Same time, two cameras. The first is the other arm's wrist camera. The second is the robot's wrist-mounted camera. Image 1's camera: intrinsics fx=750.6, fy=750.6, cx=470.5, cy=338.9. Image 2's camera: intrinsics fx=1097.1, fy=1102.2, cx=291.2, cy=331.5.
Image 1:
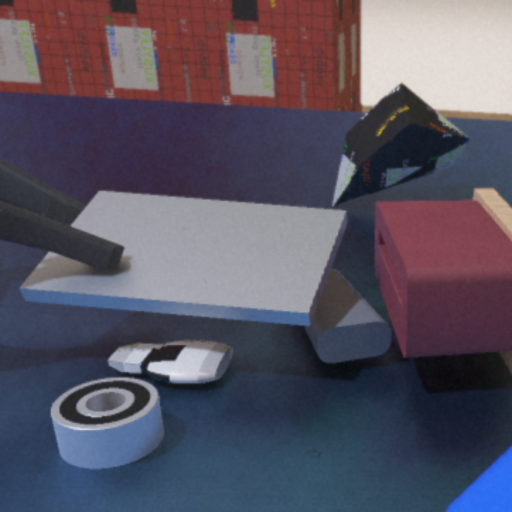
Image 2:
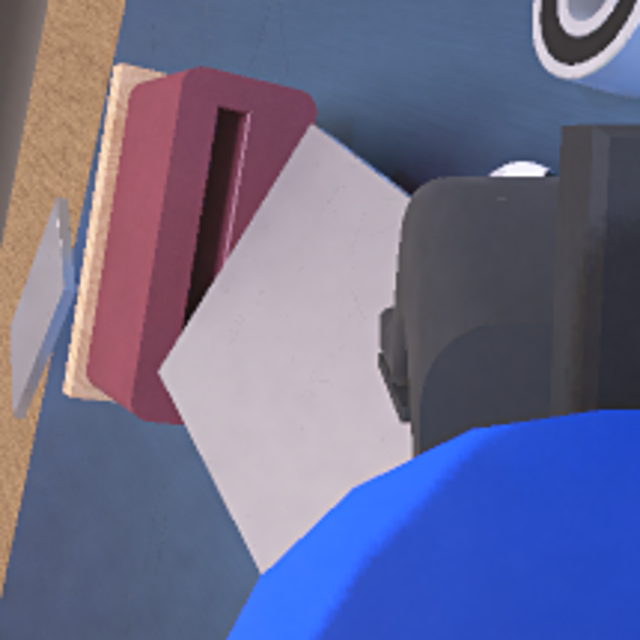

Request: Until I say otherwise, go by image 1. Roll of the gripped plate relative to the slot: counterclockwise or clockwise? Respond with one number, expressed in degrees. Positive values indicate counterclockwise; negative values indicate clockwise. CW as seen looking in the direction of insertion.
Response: -17
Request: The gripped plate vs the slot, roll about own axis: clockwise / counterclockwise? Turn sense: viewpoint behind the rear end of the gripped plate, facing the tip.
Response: Clockwise
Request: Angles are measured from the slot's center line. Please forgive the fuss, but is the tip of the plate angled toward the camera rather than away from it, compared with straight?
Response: Yes
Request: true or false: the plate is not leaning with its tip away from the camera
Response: true
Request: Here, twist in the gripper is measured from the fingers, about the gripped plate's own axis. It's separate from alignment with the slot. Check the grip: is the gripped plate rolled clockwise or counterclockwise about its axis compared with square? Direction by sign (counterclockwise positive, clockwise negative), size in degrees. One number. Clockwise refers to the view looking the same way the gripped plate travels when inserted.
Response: -28
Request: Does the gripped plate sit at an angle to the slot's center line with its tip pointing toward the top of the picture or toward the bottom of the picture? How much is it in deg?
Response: 7° down
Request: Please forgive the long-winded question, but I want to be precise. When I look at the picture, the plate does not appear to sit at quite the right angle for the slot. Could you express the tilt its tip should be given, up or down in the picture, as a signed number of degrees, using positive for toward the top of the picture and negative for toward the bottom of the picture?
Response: +7°
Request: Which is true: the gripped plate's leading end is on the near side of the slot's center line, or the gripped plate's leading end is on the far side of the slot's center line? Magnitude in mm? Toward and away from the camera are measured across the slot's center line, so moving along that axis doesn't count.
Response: 0.3 mm to the far side
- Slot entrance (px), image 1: (389,264)
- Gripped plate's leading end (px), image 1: (329,264)
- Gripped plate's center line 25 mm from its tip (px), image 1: (259,258)
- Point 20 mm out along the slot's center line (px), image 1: (332,266)
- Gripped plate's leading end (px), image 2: (243,256)
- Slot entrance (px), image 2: (211,247)
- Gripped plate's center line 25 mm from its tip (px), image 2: (285,307)
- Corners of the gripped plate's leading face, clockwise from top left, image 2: (311,123), (333,136), (180,380), (158,371)
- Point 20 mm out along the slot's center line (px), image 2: (245,253)
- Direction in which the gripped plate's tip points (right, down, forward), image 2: [-0.34, -0.43, 0.84]
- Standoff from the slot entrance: 21.0 mm
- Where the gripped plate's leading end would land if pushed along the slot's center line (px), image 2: (208,250)
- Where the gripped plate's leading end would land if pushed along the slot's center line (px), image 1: (389,262)
